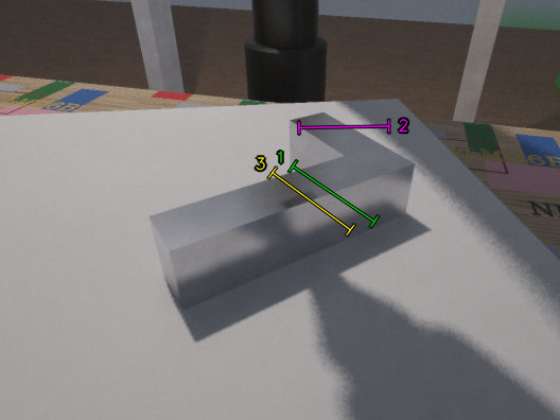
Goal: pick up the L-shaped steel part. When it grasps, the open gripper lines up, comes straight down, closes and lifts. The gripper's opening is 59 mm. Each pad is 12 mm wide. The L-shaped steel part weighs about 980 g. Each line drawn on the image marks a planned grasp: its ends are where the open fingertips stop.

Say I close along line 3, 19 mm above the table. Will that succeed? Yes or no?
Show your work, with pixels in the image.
Open fingertips: [272, 172] and [350, 229]
Way in: clear.
The fingers overlap it by 11 mm from their tips.
Width at the pads: 24 mm
Once gripped, the pads press on it head-on.
Weight: about 980 g
Center of mass: [309, 194], 13 mm horizontally from the middle of where it's gripped
The pads can hold that.
Answer: Yes
